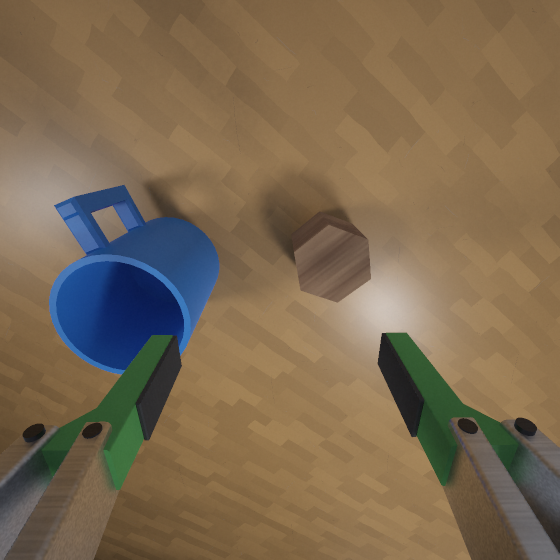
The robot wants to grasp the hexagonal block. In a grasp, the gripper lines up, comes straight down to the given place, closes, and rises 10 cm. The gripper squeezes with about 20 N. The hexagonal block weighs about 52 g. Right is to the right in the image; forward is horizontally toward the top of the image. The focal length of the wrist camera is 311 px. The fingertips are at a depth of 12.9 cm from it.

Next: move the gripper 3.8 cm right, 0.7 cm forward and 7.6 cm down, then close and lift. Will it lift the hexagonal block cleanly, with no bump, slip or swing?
No.
